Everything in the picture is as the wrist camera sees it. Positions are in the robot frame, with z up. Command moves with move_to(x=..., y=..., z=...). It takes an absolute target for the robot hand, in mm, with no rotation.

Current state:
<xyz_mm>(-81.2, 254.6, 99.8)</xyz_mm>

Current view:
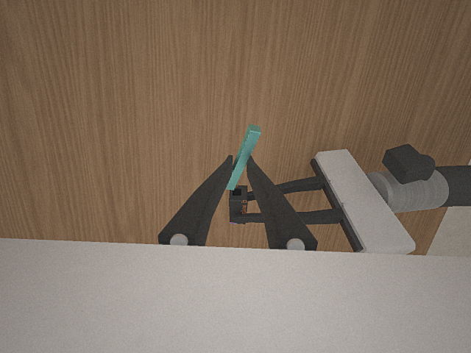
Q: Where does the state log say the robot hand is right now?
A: (-81.2, 254.6, 99.8)
